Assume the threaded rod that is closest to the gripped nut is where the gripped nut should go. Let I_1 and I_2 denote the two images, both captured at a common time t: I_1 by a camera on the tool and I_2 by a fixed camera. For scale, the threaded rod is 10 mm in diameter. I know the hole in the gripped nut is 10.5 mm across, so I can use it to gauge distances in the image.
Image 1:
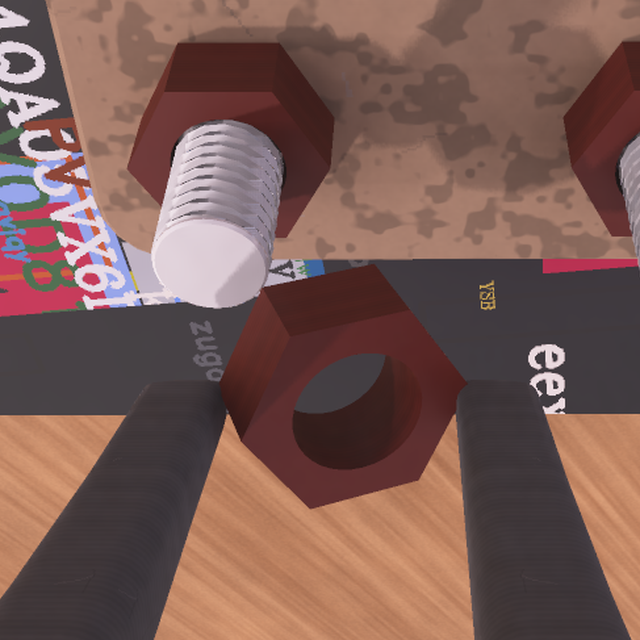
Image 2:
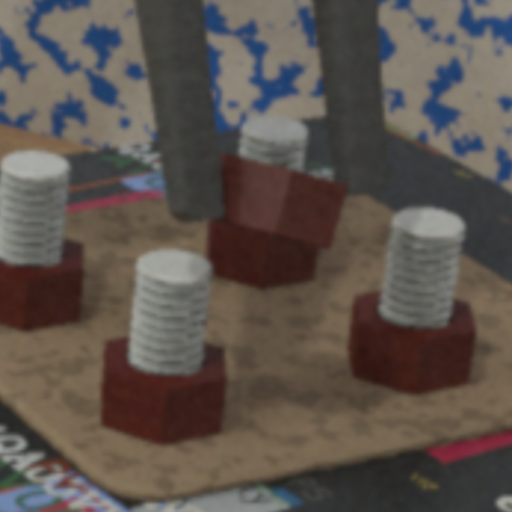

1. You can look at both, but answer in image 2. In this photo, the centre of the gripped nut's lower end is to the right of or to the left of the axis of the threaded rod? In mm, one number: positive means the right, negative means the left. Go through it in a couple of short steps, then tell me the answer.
Leading end at [264, 233], threaded rod at [175, 263]
Gap along the axis ≈ 5.1 mm
Pushed straight on, it lands at [260, 269]
Its miss has a component of 85.6 px to the right
Scale that way ≈ 7.74 px/mm
Offset = 85.6 / 7.74 = 11.1 mm
Final answer: +11.1
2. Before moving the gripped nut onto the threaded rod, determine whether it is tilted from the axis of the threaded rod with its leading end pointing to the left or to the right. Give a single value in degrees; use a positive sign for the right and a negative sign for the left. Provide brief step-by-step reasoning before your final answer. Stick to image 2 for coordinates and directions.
Leading end at [264, 233]
10 mm back along its center line: [285, 158]
If it were straight, that would be at [273, 161]
The difference has a component of 12.7 px to the right
At about 7.9 px/mm, that's 12.7 / 7.9 = 1.6 mm
Its back end leans asin(1.6 / 10) = 9° that way, so its leading end points to the left
Final answer: -9
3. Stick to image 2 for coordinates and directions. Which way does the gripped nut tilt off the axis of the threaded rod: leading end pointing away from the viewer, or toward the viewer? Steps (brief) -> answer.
If it were straight, the gripped nut would be seen about 68° from end-on
It's seen about 91° from end-on
Its back end leans 91 - 68 = 23° away from the viewer, so its leading end points toward the viewer
Final answer: Toward
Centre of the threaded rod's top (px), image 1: [210, 267]
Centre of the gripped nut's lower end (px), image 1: [326, 359]
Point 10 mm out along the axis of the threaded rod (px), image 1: [194, 352]
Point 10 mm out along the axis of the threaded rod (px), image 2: [182, 192]
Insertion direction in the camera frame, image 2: [-0.03, 0.87, 0.50]
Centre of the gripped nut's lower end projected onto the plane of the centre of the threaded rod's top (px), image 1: [329, 317]
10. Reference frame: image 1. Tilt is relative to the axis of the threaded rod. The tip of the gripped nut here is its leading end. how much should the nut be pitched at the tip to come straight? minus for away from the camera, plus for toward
+17°
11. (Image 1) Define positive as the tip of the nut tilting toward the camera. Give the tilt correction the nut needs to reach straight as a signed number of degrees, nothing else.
17
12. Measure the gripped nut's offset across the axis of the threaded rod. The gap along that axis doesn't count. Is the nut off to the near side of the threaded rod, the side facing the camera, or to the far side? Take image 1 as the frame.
far
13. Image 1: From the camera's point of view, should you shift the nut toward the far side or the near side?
The near side
